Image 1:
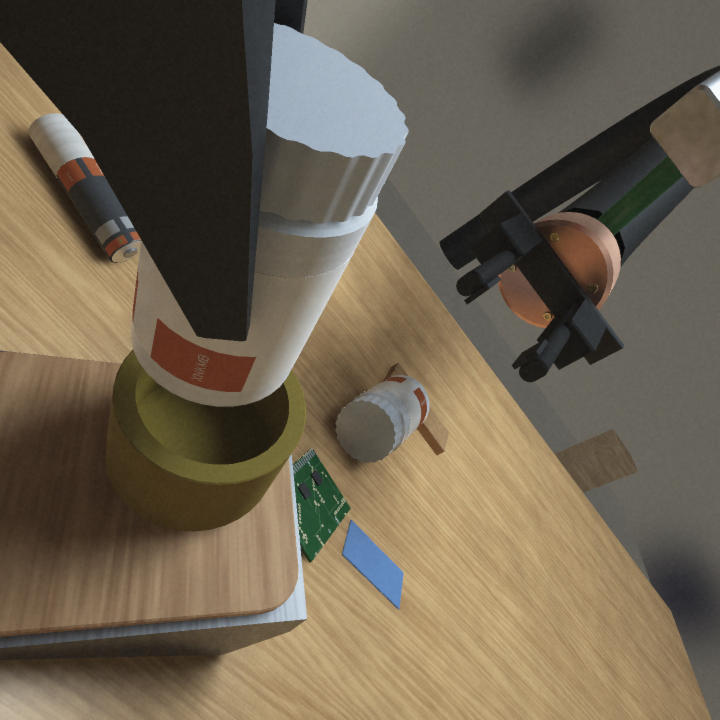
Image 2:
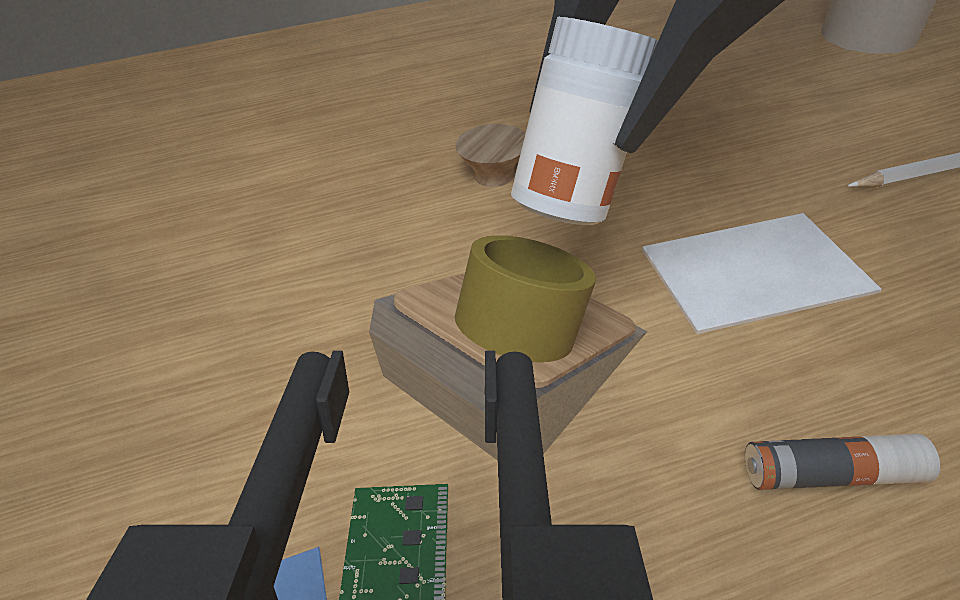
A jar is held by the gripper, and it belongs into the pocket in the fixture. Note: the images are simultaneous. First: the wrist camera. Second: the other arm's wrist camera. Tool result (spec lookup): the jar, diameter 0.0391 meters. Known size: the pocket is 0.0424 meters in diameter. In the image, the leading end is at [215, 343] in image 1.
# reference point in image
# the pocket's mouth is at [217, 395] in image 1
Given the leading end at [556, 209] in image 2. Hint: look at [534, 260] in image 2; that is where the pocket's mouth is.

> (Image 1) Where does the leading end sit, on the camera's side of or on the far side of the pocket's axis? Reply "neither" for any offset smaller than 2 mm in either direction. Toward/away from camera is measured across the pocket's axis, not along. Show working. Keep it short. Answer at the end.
Image 1: leading end at [215, 343], pocket at [217, 395]
Image 2: leading end at [556, 209], pocket at [534, 260]
Let g be the gap along the axis, d the offset away from image 1's camera, and s the offset to the right in image 1
s ≈ -4.9 mm
In image 1 it looks 12.2 mm out along the axis: 0.58 g + 0.82 d + 0.02 s = 12.2
In image 2 it looks 22.0 mm out along the axis: 0.94 g - 0.23 d - 0.24 s = 22.0
Solving: g = 22.0 mm, d = -0.6 mm
=> neither
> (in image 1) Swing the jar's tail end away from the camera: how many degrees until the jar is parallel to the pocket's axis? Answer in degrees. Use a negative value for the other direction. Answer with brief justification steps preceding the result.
If it were straight, the jar would be seen about 41° from end-on
It's seen about 39° from end-on
Its tail end leans 41 - 39 = 2° towards the camera, so its leading end points away from the camera
=> +2
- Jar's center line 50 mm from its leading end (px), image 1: [270, 174]
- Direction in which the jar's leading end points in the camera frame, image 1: [-0.40, 0.58, 0.71]
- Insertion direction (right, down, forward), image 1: [-0.40, 0.60, 0.69]
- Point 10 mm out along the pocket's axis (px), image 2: [540, 237]
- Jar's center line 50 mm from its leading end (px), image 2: [593, 80]
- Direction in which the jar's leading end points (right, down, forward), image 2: [-0.22, 0.89, 0.40]
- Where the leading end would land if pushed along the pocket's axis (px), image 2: [542, 259]
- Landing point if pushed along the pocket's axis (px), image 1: [199, 391]
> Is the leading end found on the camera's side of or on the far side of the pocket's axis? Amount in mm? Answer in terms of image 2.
Far side, 3.8 mm
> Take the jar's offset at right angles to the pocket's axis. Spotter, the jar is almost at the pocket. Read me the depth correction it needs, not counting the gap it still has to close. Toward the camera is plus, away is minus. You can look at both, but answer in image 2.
+3.8 mm
